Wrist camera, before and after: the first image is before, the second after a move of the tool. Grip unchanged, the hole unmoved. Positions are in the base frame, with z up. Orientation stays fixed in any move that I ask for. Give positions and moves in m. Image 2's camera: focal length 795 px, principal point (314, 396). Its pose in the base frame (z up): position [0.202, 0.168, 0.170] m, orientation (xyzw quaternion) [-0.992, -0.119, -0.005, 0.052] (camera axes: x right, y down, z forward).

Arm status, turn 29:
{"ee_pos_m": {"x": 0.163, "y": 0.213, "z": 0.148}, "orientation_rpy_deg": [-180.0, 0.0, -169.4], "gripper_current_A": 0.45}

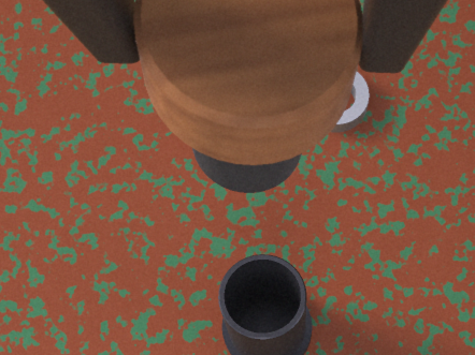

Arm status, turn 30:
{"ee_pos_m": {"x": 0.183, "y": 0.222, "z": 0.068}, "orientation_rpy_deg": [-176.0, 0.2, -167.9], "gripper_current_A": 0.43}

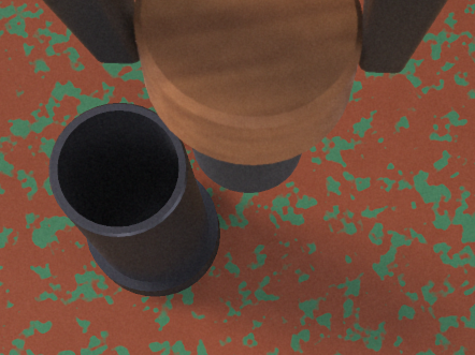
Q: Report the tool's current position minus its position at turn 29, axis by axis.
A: {"x": 0.020, "y": 0.009, "z": -0.080}

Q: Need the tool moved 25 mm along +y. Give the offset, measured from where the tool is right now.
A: {"x": 0.000, "y": 0.025, "z": 0.000}

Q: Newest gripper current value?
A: 0.43 A
